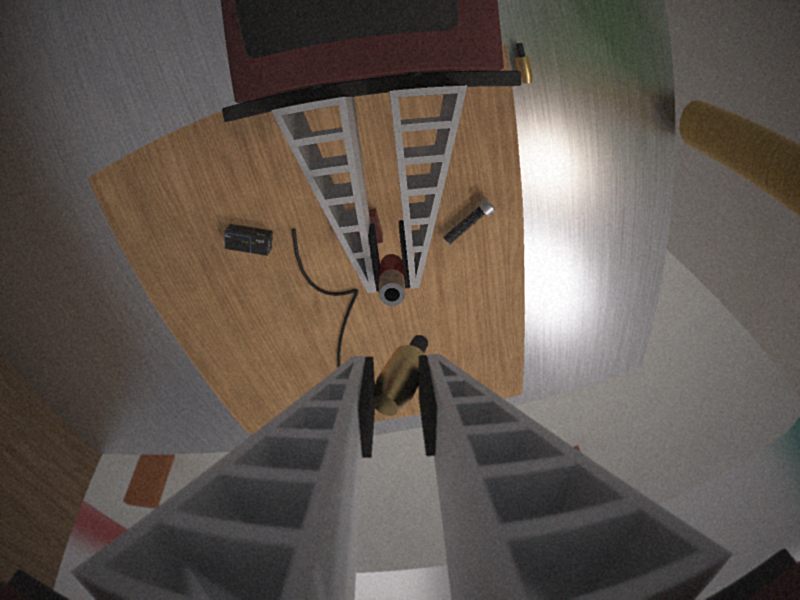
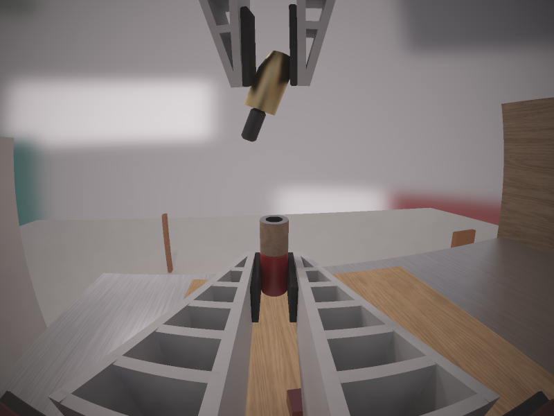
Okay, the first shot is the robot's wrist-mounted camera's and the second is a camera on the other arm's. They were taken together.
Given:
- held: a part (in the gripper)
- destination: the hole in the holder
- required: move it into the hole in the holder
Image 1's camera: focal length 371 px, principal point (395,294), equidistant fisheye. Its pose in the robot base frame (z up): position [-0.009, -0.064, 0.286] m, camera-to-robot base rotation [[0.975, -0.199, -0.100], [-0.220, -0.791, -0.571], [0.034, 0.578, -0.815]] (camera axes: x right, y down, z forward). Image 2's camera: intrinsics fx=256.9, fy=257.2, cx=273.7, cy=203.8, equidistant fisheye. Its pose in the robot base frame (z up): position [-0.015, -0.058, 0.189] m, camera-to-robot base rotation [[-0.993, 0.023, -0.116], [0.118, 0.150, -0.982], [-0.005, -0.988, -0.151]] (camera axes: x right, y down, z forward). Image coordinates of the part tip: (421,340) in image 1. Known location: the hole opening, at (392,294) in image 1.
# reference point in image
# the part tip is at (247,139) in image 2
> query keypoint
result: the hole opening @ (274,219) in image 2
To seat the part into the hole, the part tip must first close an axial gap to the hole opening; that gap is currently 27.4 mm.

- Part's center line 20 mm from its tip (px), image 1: (400,378)
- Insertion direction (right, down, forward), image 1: [-0.02, -0.47, 0.88]
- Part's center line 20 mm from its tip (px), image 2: (269,85)
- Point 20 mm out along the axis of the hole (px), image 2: (274,162)
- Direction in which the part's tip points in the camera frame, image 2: [-0.36, 0.88, 0.29]
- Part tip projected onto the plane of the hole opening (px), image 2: (249,216)
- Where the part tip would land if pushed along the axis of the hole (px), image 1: (415,299)
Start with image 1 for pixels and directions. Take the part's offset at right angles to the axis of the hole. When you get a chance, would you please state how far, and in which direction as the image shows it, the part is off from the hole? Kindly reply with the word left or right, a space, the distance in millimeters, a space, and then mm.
right 9 mm
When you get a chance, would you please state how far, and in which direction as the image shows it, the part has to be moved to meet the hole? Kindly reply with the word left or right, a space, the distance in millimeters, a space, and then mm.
left 9 mm
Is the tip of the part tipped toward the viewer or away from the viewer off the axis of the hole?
Away
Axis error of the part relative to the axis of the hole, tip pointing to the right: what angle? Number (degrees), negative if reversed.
21.4
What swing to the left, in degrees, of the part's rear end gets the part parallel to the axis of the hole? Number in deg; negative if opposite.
-21.4
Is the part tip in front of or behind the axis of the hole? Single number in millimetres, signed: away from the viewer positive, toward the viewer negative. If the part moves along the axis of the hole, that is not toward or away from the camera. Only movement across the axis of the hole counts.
3
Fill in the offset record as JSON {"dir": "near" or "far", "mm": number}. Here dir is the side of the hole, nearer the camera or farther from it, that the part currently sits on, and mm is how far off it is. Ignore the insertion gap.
{"dir": "far", "mm": 3}
